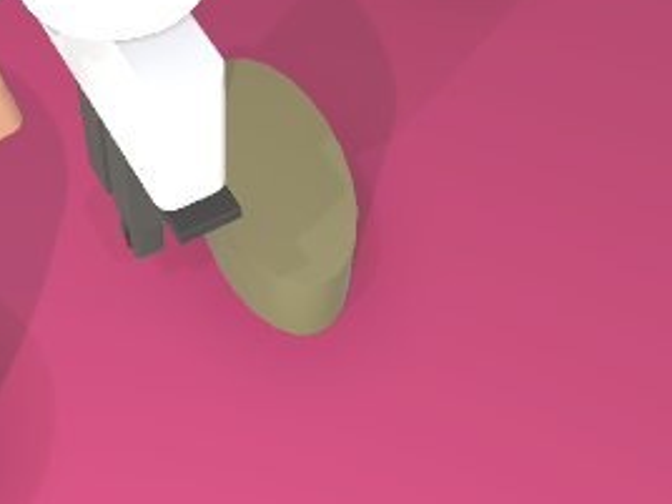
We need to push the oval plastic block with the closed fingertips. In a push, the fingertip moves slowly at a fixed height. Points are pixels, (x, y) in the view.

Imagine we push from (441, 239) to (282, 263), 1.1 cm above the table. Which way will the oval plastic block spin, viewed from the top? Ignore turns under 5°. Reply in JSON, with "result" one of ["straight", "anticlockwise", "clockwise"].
{"result": "clockwise"}
